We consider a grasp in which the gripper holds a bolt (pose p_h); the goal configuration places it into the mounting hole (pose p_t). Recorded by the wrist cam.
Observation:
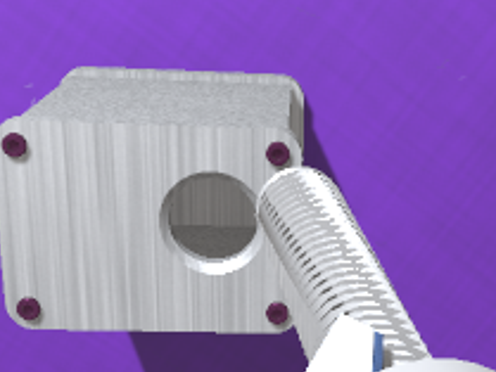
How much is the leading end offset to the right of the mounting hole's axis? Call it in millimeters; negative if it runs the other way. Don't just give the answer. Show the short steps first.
Leading end at [298, 206], mounting hole at [212, 223]
Gap along the axis ≈ 8.5 mm
Pushed straight in, it lands at [298, 196]
Its miss has a component of 80.2 px right
Scale that way ≈ 4.33 px/mm
Offset = 80.2 / 4.33 = 18.5 mm
So: 18.5
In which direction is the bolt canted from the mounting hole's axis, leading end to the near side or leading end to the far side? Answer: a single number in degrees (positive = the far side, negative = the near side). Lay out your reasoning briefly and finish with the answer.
Leading end at [298, 206]
50 mm back along its center line: [341, 300]
If it were straight, that would be at [295, 275]
The difference has a component of 17.8 px to the far side
At about 5.04 px/mm, that's 17.8 / 5.04 = 3.5 mm
Its rear end leans asin(3.5 / 50) = 4° that way, so its leading end points to the near side
So: -4
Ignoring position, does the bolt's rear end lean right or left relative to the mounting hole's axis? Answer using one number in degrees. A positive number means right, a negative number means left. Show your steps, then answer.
Leading end at [298, 206]
50 mm back along its center line: [341, 300]
If it were straight, that would be at [295, 275]
The difference has a component of 50.1 px right
At about 5.34 px/mm, that's 50.1 / 5.34 = 9.4 mm
Its rear end leans asin(9.4 / 50) = 11° that way, so its leading end points left
So: 11
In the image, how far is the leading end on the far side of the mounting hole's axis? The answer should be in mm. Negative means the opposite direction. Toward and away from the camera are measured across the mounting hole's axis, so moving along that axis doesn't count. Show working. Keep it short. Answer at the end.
Leading end at [298, 206], mounting hole at [212, 223]
Gap along the axis ≈ 8.5 mm
Pushed straight in, it lands at [298, 196]
Its miss has a component of 42.2 px to the near side
Scale that way ≈ 4.13 px/mm
Offset = 42.2 / 4.13 = 10.2 mm
So: -10.2
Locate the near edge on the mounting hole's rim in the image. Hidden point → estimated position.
[219, 181]
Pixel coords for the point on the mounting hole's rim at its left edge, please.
[168, 215]
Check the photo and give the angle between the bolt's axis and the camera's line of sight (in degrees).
23
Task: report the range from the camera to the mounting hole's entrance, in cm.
27.1 cm
